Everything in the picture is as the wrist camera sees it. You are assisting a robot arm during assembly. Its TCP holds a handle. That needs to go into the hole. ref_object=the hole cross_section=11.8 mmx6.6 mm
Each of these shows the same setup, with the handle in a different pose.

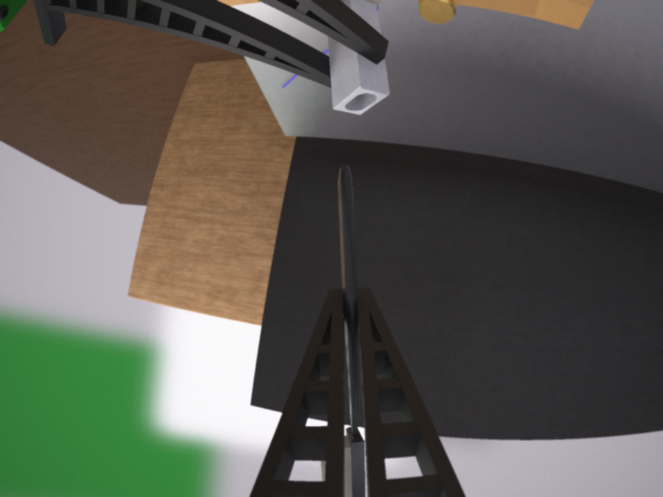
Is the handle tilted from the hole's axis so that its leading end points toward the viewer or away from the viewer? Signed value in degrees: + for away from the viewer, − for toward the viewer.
1
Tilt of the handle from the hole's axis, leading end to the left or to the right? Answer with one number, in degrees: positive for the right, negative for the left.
1
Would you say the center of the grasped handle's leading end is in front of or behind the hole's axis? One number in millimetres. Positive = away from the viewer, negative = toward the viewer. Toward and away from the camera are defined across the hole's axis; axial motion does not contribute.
9

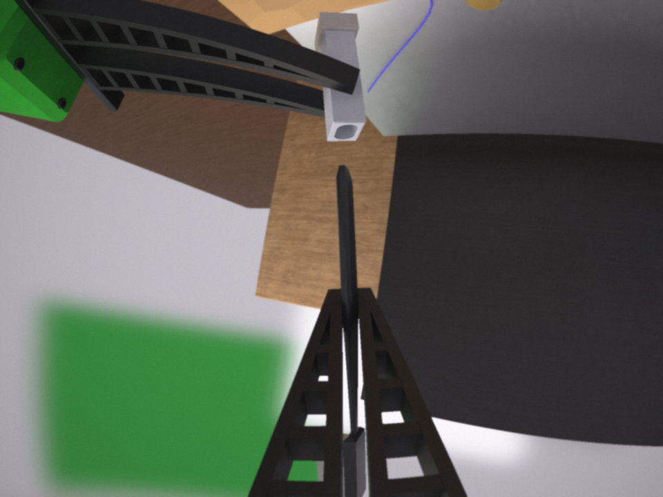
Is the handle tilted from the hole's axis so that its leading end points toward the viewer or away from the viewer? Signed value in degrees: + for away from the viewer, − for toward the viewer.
0
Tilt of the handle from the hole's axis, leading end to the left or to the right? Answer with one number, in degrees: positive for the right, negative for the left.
2
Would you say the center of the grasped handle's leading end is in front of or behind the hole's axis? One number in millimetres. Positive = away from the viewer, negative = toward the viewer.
-2

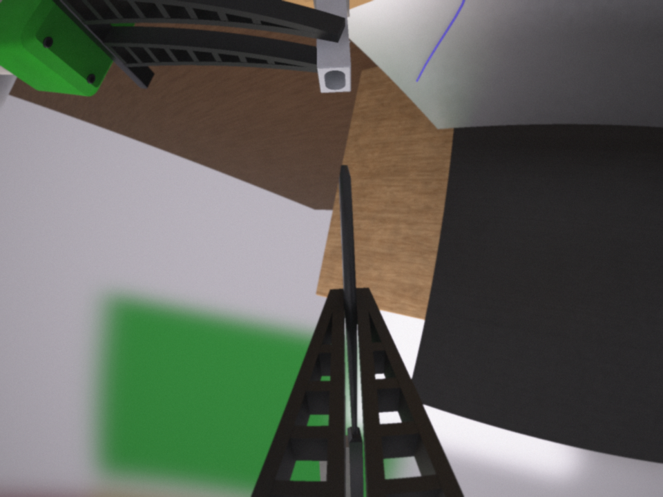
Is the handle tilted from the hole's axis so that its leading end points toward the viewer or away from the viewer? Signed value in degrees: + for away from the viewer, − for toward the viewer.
-1
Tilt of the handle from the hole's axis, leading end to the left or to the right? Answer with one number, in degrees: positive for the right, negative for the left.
0
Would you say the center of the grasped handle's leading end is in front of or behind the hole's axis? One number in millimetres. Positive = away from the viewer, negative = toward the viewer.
5
